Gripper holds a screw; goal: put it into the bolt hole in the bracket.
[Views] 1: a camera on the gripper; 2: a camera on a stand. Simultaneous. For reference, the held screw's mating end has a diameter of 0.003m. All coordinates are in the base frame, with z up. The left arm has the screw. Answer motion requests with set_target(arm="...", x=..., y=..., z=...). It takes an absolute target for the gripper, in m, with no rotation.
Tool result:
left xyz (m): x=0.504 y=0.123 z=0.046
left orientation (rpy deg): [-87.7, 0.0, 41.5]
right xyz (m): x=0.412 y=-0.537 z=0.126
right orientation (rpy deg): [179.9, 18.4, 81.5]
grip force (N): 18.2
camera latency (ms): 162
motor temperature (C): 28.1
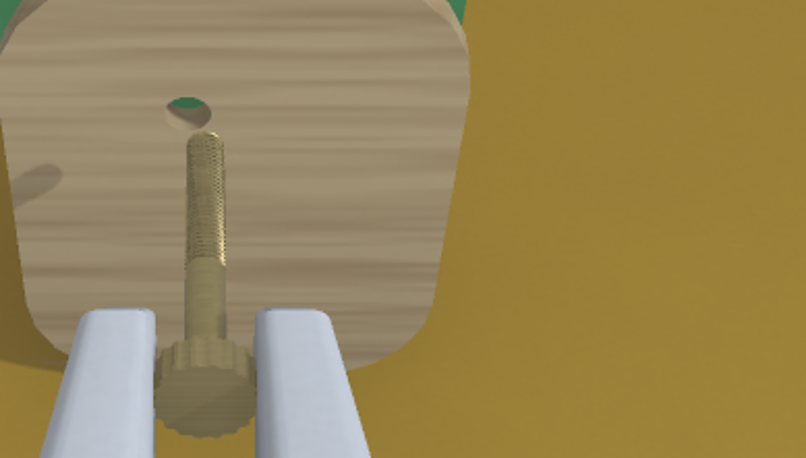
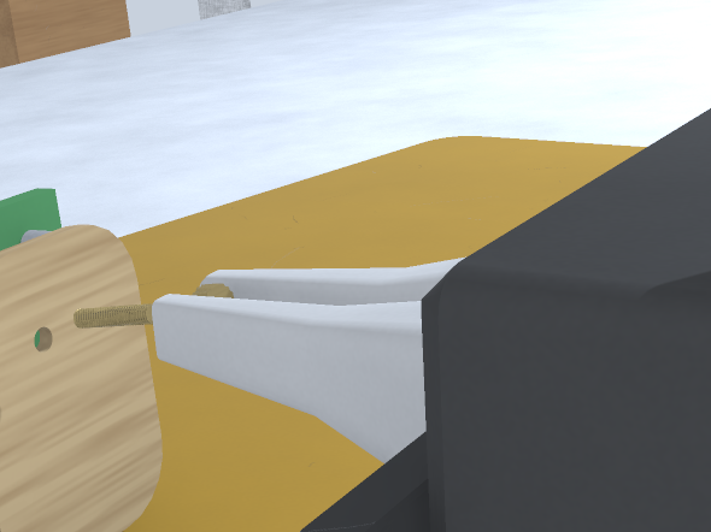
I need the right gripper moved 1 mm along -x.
set_target(arm="right", x=0.411, y=-0.537, z=0.126)
